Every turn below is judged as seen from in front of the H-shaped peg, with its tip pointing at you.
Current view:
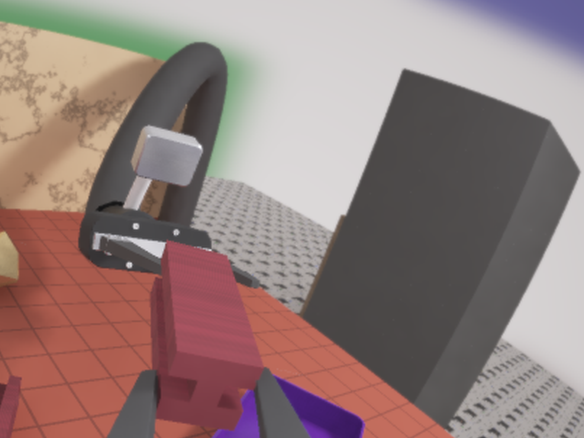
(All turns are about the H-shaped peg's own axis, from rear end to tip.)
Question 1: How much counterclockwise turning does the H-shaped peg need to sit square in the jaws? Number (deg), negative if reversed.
-19
